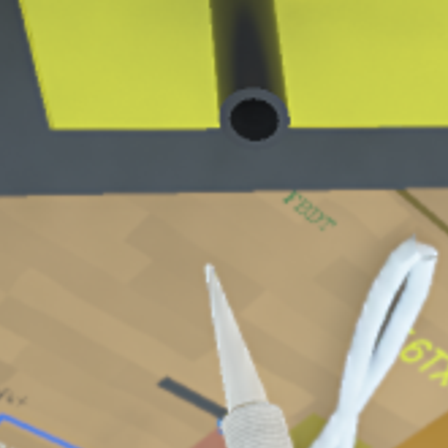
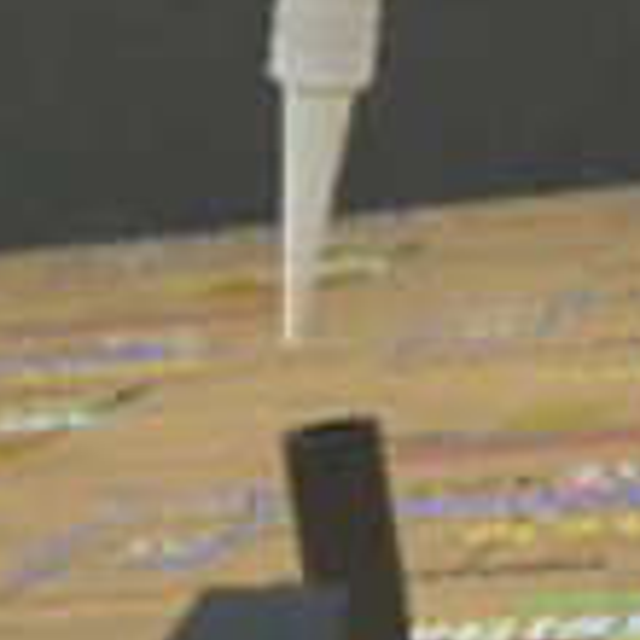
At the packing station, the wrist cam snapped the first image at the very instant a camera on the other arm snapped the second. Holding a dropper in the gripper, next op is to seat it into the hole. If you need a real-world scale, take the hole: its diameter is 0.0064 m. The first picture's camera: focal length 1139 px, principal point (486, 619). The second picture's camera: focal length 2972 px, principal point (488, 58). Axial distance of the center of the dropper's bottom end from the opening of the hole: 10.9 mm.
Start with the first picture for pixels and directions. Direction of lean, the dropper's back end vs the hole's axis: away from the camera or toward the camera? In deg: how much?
away, 14.3 deg
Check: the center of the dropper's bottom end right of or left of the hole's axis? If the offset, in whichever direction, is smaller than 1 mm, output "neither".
left
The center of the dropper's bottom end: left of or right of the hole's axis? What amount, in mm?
left, 7.7 mm
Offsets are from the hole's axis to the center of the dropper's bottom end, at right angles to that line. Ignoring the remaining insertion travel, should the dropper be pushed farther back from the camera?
No.
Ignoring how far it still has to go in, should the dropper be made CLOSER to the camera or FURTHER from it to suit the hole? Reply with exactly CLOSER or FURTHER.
CLOSER
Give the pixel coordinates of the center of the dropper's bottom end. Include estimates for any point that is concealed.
(208, 267)
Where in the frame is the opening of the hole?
(254, 120)
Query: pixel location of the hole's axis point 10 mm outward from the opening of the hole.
(259, 170)
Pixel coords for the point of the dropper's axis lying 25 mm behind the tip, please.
(254, 429)
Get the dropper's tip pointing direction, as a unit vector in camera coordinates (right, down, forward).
[-0.30, -0.93, 0.23]
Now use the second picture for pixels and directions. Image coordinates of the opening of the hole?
(330, 428)
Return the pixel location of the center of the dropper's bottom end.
(292, 343)
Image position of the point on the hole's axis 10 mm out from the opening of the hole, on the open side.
(313, 320)
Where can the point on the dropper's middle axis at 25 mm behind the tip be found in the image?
(322, 57)
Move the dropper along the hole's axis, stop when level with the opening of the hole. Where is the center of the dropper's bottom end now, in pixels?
(312, 469)
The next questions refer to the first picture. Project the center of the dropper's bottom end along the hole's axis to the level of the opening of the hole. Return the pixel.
(205, 213)
